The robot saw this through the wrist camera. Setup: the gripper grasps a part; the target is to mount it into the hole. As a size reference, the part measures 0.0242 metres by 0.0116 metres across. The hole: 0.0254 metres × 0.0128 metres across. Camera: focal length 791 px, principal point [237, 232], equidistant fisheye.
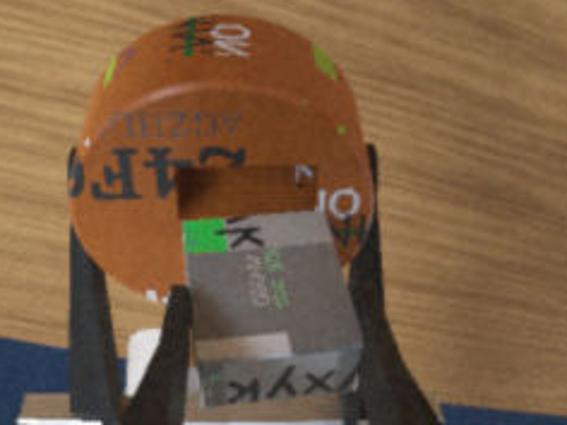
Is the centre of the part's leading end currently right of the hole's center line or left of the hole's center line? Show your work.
Leading end at [252, 238], hole at [246, 193]
Gap along the axis ≈ 9.1 mm
Pushed straight in, it lands at [251, 204]
Its miss has a component of 5.3 px right
Scale that way ≈ 5.5 px/mm
Offset = 5.3 / 5.5 = 1.0 mm
So: Right
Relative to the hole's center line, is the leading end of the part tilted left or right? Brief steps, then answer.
Leading end at [252, 238]
30 mm back along its center line: [280, 375]
If it were straight, that would be at [255, 377]
The difference has a component of 25.6 px right
At about 6.74 px/mm, that's 25.6 / 6.74 = 3.8 mm
Its tail end leans asin(3.8 / 30) = 7° that way, so its leading end points left
So: Left
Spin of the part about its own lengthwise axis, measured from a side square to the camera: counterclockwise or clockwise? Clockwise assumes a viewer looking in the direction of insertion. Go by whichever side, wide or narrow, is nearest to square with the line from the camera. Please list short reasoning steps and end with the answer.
Across its leading end, its midline runs from [186, 244] to [317, 233]
Square to the camera, that would run from [187, 252] to [317, 225]
So it's rolled about 9° clockwise
So: Clockwise
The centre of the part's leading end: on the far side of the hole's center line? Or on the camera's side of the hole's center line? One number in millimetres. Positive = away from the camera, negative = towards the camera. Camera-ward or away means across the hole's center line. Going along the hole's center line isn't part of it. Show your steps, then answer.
Leading end at [252, 238], hole at [246, 193]
Gap along the axis ≈ 9.1 mm
Pushed straight in, it lands at [251, 204]
Its miss has a component of 10.8 px away from the camera
Scale that way ≈ 4.17 px/mm
Offset = 10.8 / 4.17 = 2.6 mm
So: 2.6
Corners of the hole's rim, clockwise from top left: [173, 167], [318, 165], [314, 219], [178, 220]
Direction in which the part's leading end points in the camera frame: [-0.13, -0.67, 0.73]
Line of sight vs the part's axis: 44 deg
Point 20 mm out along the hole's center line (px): [247, 273]
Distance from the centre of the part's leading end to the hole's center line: 2.8 mm
